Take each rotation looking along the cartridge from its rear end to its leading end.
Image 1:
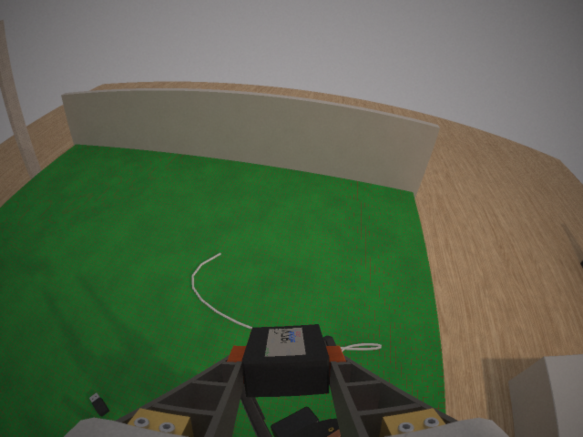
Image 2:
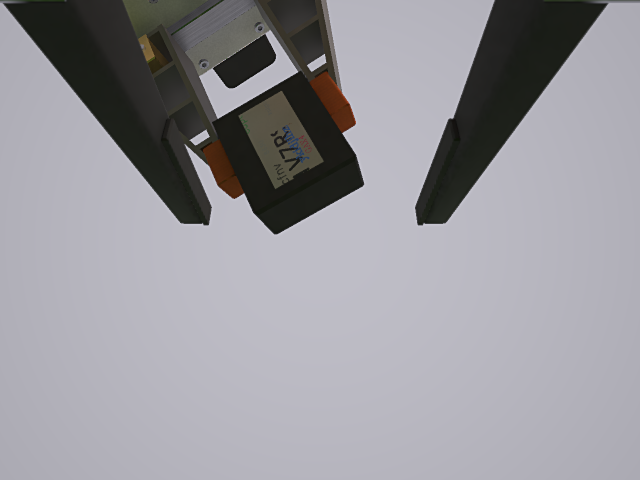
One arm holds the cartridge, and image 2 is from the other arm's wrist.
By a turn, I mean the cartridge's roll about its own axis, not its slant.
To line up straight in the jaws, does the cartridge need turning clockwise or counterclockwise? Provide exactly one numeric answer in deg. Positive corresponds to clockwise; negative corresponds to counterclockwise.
3
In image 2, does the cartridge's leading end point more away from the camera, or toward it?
toward
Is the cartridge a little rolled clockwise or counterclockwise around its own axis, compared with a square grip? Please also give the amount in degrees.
counterclockwise, 3°
